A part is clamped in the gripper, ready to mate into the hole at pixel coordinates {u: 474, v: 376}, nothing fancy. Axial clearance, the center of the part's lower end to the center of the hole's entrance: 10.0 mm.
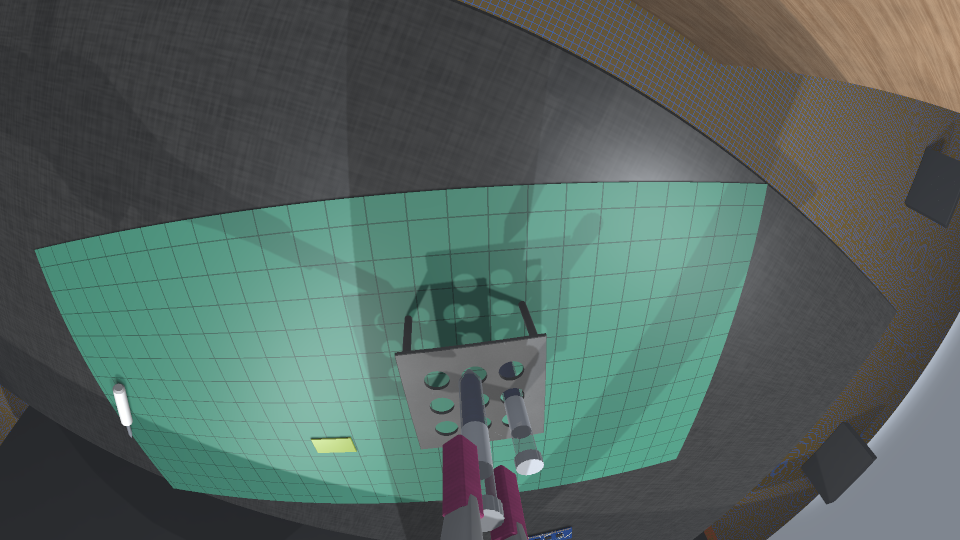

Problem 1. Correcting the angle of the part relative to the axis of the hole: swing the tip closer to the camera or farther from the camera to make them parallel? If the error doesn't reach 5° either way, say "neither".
closer
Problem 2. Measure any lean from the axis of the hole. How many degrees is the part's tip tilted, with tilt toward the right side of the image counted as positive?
2°
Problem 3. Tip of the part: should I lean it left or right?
Left.
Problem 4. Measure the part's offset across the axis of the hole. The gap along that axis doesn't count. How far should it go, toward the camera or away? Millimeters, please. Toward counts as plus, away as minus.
-13 mm
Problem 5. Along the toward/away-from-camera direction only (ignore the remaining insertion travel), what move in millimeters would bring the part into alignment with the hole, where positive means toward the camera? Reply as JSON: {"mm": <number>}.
{"mm": -13}
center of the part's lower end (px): [469, 371]
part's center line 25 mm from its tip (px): [471, 399]
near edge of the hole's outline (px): [472, 366]
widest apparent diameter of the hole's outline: 26 px
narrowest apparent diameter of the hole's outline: 19 px
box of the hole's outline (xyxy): [461, 366, 487, 385]
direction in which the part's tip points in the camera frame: [-0.07, -0.34, 0.94]
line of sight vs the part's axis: 34°
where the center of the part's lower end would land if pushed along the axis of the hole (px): [467, 359]
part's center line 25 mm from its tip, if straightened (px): [473, 404]
